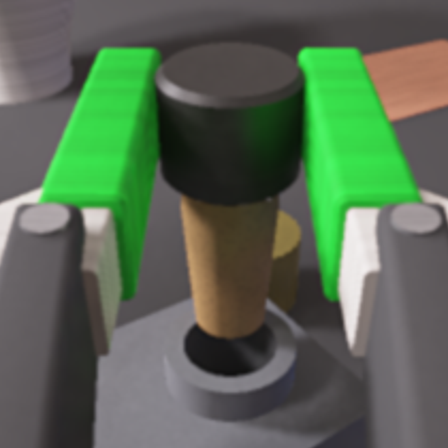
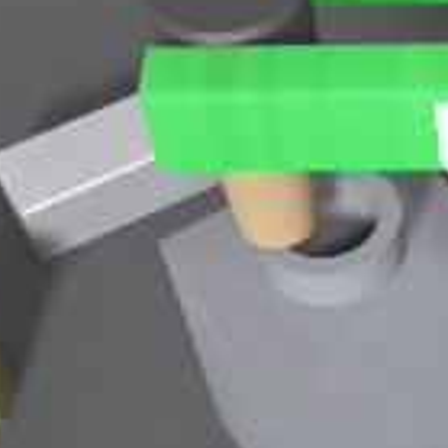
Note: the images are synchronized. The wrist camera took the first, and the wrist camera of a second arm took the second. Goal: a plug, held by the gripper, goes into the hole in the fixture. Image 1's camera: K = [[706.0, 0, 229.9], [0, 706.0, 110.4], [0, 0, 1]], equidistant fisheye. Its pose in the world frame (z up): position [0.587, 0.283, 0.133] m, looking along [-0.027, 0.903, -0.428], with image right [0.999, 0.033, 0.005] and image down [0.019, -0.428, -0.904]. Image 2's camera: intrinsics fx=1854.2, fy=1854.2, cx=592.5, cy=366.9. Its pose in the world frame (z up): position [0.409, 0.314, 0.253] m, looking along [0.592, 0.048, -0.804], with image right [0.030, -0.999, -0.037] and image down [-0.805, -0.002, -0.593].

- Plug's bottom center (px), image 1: [230, 313]
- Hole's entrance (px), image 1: [230, 343]
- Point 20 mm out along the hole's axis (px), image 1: [230, 245]
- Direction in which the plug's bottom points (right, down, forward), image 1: [0.00, 0.89, 0.45]
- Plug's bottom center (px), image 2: [278, 217]
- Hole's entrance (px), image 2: [327, 217]
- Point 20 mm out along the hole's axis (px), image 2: [304, 120]
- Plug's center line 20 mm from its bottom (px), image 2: [256, 120]
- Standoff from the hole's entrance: 0 mm
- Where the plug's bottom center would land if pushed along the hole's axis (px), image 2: [278, 218]
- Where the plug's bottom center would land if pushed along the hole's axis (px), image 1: [230, 315]
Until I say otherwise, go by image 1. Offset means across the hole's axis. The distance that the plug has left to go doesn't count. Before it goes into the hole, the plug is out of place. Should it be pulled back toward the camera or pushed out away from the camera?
Pulled back
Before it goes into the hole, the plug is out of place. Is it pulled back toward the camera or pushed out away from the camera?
Pushed out
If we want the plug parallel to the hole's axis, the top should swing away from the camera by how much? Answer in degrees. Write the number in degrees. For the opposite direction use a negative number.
1
